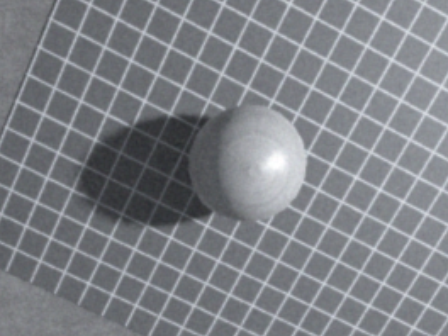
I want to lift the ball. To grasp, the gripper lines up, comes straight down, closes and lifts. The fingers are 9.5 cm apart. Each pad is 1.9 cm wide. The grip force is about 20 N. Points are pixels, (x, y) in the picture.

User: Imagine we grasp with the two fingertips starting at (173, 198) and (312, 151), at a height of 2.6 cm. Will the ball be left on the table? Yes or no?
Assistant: No
